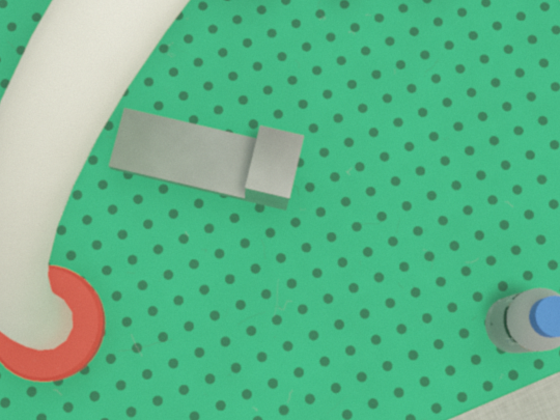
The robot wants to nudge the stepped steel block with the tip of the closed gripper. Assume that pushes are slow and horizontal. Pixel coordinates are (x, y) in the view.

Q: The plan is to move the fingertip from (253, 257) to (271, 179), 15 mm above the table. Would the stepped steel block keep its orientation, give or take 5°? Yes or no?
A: No

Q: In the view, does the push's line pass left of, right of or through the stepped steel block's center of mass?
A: Right of it

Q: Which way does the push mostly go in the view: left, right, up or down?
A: up
